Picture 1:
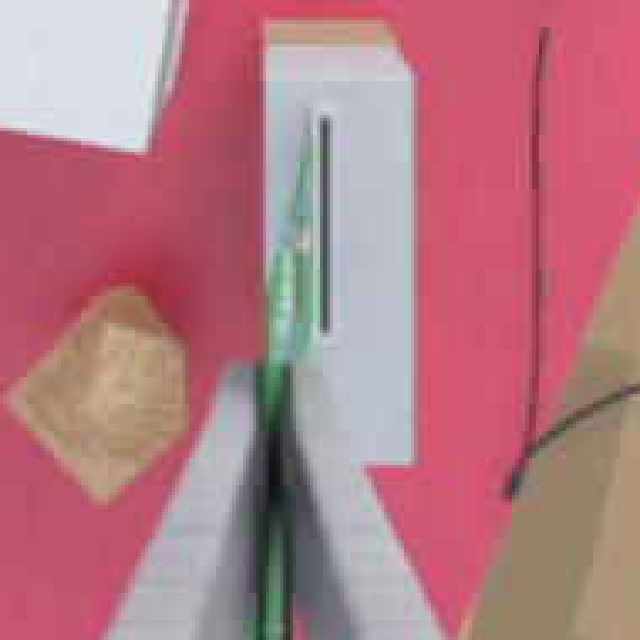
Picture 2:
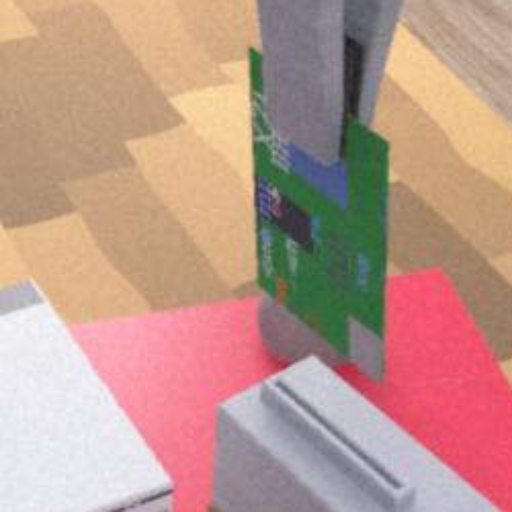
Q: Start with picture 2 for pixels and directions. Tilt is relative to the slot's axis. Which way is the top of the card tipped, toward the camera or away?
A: toward
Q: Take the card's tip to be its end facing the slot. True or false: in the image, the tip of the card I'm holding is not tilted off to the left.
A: True
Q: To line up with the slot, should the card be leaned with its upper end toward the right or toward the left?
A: Its upper end should be leaned toward the right.
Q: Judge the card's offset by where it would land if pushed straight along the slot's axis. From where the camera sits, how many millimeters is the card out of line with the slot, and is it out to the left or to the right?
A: 8.0 mm, to the left
